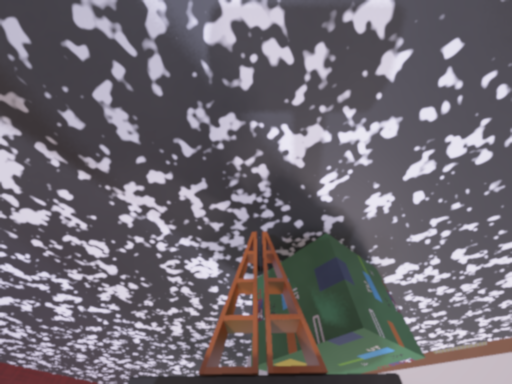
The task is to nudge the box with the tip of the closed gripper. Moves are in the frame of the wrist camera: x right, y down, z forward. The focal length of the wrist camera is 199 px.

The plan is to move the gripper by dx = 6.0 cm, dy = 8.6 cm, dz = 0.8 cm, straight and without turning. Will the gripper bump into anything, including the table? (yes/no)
yes

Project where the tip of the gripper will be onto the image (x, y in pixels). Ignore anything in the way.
(355, 369)

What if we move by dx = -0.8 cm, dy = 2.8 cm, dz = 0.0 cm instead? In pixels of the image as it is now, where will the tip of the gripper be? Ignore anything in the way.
(246, 282)

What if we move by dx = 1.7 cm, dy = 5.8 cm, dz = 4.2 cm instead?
(279, 296)

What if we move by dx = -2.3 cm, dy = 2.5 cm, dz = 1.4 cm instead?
(223, 268)

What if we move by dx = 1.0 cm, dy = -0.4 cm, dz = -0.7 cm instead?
(277, 230)
